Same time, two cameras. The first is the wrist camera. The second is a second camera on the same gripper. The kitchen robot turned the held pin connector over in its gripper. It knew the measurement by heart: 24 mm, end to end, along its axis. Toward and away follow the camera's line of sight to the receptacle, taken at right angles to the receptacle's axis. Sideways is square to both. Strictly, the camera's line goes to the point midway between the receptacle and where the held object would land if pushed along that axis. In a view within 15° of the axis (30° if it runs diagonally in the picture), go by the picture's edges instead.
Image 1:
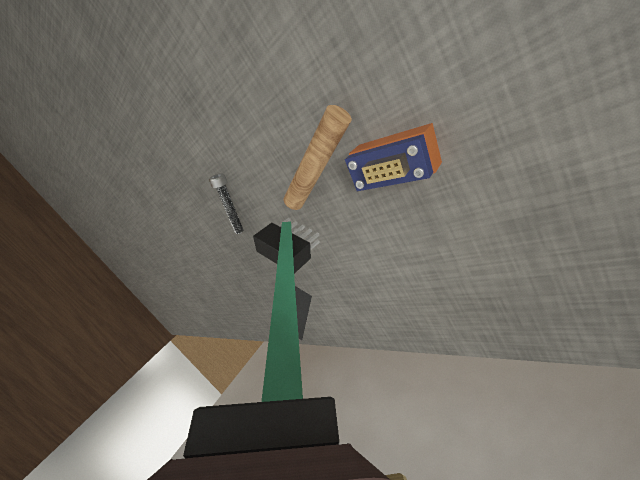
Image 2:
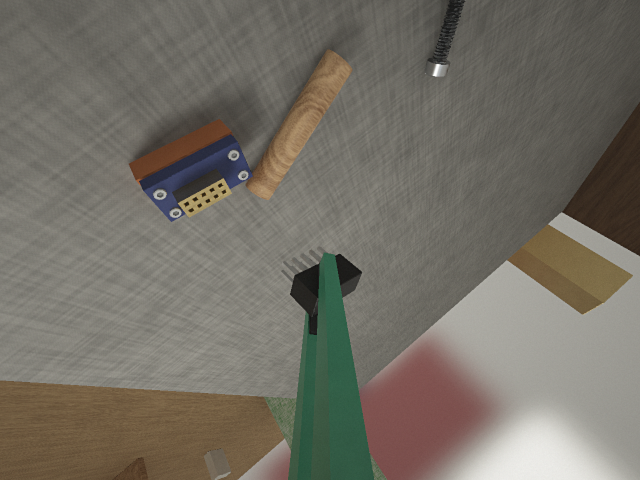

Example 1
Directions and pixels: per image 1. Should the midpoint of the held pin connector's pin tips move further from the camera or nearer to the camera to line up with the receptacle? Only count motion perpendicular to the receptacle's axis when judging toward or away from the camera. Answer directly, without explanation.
Nearer
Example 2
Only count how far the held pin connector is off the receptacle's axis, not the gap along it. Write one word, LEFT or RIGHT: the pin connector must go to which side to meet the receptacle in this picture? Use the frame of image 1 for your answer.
RIGHT
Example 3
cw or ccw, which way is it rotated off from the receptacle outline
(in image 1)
cw
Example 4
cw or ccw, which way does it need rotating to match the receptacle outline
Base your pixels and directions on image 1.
ccw
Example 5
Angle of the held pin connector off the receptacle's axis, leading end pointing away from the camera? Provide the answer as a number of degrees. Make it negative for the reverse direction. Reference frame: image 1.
-6.0
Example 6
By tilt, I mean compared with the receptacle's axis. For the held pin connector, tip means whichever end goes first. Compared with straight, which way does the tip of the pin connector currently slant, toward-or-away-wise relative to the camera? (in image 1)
Toward the camera
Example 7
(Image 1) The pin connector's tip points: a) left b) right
b
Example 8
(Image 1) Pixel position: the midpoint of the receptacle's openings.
(382, 172)
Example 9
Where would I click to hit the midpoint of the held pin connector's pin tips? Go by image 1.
(303, 229)
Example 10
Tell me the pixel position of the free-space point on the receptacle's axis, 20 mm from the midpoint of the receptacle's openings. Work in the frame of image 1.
(370, 185)
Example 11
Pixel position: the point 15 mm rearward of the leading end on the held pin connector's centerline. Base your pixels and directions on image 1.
(284, 245)
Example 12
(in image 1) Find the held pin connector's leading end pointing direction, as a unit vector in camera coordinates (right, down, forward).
[0.61, -0.54, 0.57]
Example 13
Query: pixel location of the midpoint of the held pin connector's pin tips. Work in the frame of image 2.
(300, 259)
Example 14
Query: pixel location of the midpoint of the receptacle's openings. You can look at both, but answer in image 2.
(206, 198)
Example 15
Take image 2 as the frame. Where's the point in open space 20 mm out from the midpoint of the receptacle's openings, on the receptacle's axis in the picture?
(219, 219)
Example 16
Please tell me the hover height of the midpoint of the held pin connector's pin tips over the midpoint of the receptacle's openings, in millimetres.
67.5 mm
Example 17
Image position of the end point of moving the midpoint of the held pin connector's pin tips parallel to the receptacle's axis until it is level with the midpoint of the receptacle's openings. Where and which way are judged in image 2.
(238, 181)
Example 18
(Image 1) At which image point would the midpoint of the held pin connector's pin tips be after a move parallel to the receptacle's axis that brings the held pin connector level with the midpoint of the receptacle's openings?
(356, 177)
